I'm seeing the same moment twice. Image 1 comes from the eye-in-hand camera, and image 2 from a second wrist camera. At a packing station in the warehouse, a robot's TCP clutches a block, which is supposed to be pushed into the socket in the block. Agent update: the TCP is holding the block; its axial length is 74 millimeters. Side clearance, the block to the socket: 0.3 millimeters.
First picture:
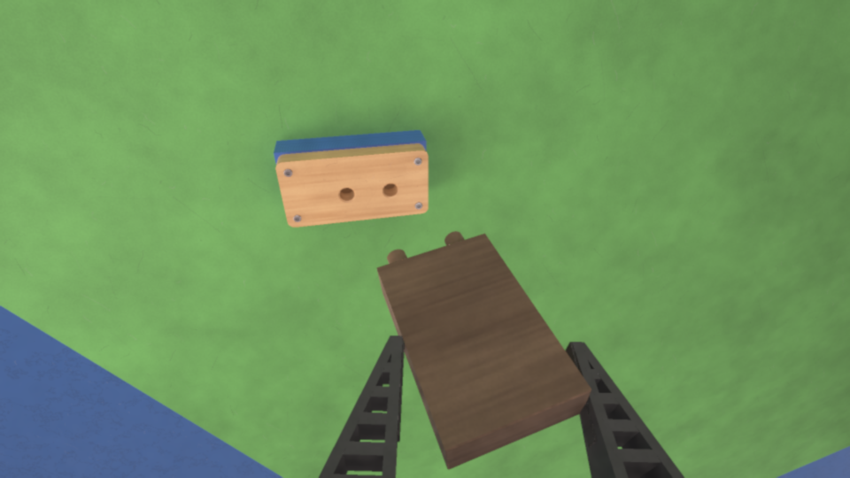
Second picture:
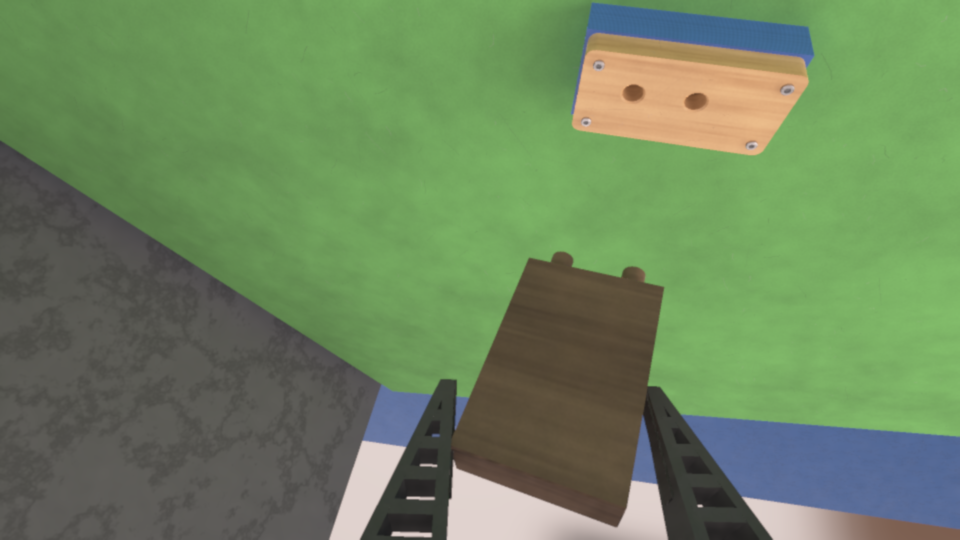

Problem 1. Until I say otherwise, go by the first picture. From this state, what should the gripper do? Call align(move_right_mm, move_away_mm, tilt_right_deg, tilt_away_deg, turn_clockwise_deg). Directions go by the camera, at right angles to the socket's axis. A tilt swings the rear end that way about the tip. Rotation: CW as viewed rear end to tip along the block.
align(-17.5, 8.9, -7, -11, 7)
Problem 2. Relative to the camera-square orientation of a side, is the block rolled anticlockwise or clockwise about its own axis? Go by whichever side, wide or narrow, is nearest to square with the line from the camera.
Clockwise
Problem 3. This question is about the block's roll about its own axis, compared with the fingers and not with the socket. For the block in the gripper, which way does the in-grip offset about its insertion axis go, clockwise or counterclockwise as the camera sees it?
counterclockwise
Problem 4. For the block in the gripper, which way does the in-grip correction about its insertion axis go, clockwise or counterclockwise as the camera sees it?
clockwise
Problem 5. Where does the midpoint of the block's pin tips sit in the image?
(424, 246)
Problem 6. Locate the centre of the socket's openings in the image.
(369, 192)
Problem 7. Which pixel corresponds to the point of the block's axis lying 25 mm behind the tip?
(449, 294)
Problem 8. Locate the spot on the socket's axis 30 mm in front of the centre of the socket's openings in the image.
(374, 221)
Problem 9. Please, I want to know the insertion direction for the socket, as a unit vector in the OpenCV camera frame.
[-0.20, -0.54, 0.82]
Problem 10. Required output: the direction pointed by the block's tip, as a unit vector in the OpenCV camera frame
[-0.34, -0.65, 0.68]
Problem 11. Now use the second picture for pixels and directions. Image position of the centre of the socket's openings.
(663, 98)
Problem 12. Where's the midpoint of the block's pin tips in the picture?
(598, 265)
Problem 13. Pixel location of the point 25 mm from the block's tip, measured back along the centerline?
(580, 324)
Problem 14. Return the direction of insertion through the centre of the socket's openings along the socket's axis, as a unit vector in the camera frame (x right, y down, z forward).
[0.22, -0.84, 0.50]
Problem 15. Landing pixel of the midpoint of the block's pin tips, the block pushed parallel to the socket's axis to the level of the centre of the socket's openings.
(614, 117)
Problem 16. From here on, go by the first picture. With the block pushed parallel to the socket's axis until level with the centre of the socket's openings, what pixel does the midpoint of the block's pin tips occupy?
(397, 169)
